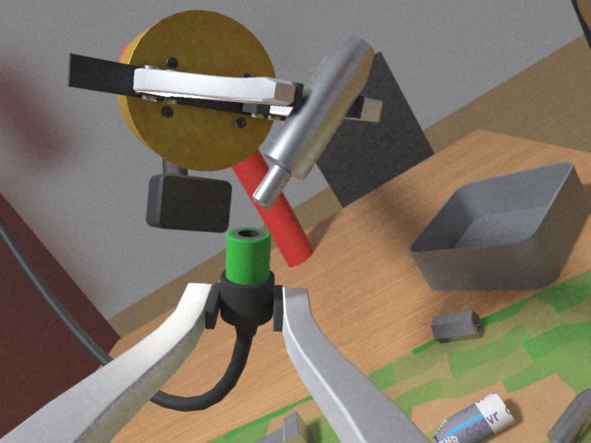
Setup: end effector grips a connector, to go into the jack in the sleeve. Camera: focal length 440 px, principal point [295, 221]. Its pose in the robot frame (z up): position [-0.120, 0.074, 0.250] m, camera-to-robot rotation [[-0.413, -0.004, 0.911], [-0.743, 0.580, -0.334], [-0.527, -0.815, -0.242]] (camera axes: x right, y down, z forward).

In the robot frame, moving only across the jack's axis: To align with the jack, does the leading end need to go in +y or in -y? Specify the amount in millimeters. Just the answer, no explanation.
0.4 mm -y

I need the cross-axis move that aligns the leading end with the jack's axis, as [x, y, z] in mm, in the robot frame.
[5.6, -0.4, 1.8]

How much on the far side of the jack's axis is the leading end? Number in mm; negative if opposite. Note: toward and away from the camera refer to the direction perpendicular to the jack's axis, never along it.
-5.3

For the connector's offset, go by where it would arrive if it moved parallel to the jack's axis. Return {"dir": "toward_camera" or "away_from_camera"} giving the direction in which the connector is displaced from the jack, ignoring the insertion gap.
{"dir": "toward_camera"}

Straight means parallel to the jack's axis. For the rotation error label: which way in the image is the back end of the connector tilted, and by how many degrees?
Right, 30.4°

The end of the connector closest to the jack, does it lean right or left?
It leans left.

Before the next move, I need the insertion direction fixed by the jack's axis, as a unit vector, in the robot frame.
[0.30, 0.49, -0.82]

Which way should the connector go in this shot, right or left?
It should go left.

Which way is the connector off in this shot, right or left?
It's off to the right.

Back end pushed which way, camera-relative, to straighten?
Toward the camera.

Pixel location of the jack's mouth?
[249, 233]

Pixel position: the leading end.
[260, 205]

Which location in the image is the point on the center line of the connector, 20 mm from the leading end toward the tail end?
[303, 137]

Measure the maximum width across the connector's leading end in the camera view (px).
16

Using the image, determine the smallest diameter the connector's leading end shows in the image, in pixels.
0

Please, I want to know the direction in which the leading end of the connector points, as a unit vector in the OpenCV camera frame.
[-0.53, 0.85, -0.04]

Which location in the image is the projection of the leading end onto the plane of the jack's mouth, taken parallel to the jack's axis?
[258, 240]
